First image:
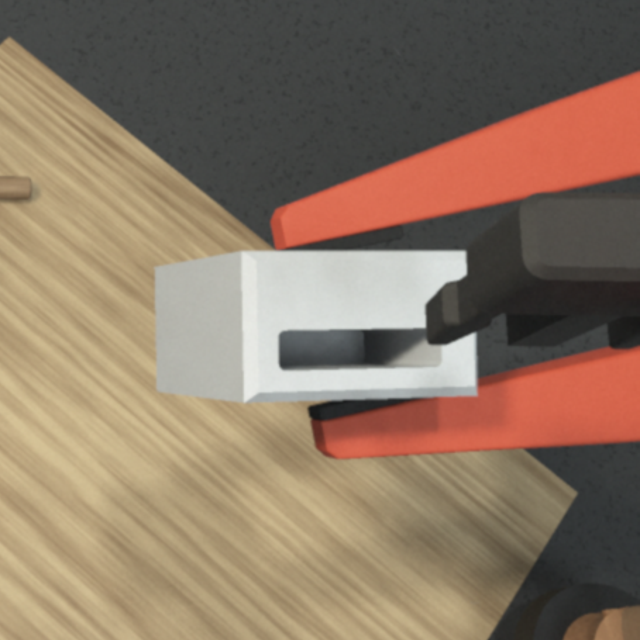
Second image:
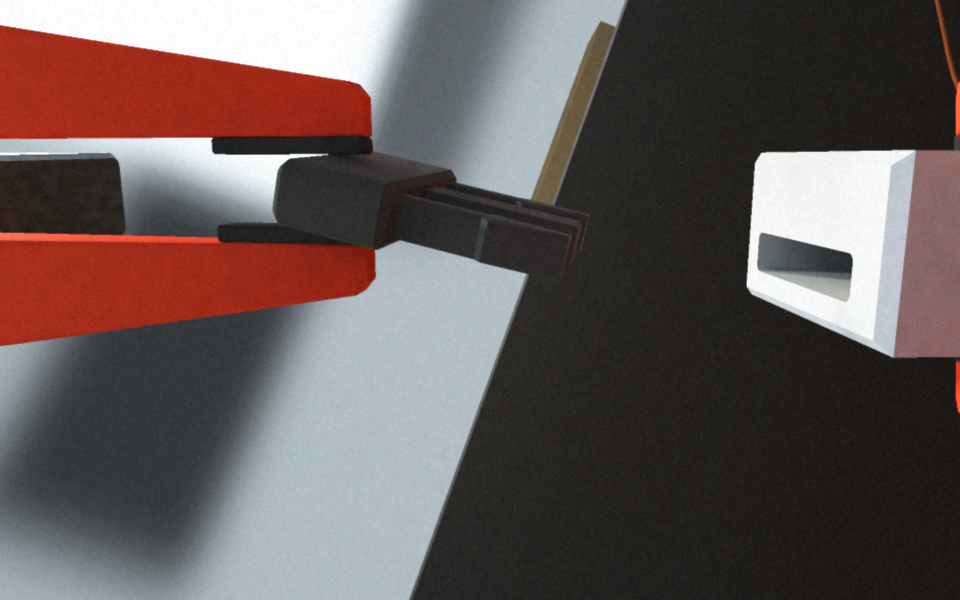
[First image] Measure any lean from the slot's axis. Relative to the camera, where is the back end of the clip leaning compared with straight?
Toward the camera

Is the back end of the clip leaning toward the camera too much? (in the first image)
Yes

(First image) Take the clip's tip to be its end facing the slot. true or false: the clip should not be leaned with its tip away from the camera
true

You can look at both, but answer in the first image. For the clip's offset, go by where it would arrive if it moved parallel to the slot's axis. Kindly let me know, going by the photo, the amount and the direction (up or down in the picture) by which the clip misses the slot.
Up, 3 mm

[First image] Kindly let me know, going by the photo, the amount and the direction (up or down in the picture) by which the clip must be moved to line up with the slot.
Down, 3 mm

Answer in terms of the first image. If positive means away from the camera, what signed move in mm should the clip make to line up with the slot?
-3 mm

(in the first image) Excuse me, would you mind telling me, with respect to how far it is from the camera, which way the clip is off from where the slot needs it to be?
Too far from the camera

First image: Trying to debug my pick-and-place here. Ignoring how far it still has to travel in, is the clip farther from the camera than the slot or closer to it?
Farther

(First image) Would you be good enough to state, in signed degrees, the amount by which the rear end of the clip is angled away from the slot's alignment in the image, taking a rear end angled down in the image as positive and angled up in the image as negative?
-12°

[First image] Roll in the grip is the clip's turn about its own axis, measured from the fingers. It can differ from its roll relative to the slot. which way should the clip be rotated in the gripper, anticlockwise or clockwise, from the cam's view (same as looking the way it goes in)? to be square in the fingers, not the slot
anticlockwise

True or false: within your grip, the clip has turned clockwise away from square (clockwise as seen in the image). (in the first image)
True

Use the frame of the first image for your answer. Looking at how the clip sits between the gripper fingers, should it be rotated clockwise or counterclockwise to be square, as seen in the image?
Counterclockwise

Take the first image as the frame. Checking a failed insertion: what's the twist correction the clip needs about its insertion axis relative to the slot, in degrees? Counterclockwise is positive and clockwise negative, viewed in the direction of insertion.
4°

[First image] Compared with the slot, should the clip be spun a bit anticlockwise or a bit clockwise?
anticlockwise

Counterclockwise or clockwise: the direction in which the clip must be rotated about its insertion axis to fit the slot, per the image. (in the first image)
counterclockwise
